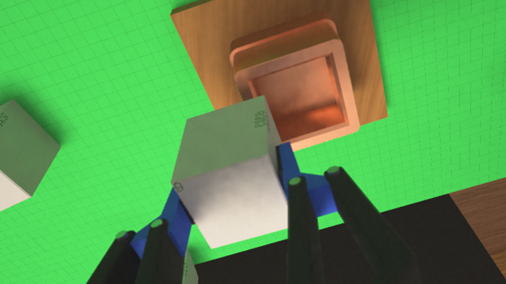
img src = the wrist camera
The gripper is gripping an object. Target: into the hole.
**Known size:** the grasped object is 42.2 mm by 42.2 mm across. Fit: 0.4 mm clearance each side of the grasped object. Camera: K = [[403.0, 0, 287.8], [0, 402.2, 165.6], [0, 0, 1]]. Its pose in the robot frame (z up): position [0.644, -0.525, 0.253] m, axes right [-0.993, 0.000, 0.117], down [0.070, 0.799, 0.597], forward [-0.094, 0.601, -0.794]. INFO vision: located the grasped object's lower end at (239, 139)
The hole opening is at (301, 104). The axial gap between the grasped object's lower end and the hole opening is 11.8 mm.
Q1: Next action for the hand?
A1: Tilt the object's tail end 2.1° right, pivoting on its leading end. Shift the object 36.3 mm right and 9.0 mm to the near side. Then push it straight in.
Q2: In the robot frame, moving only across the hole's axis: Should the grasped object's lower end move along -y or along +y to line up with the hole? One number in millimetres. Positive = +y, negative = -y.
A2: -13.0
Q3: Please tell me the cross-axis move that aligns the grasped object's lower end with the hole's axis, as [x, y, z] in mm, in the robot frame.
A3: [-35.0, -13.0, 0.0]
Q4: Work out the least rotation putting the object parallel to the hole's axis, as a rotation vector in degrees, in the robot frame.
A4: [-1, -2, 0]
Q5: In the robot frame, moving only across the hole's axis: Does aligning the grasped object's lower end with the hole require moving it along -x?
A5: Yes
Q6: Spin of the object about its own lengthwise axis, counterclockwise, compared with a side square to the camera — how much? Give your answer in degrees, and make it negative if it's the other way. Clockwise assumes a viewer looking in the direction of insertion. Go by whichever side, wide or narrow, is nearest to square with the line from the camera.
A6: 22.4
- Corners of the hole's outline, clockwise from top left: (251, 82), (329, 56), (345, 123), (275, 145)
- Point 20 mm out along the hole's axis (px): (306, 122)
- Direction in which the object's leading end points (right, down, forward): [-0.08, -0.58, 0.81]
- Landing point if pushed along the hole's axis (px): (239, 128)
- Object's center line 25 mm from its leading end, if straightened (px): (240, 166)
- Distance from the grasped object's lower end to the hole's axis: 37.4 mm
